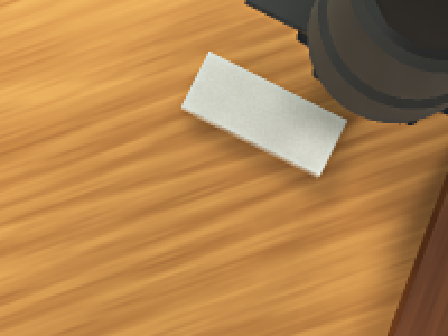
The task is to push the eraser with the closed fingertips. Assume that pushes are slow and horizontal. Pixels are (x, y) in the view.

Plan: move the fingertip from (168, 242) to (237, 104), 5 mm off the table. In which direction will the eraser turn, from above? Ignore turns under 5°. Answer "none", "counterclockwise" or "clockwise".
clockwise

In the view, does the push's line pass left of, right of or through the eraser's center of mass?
Left of it

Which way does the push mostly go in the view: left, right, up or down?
up
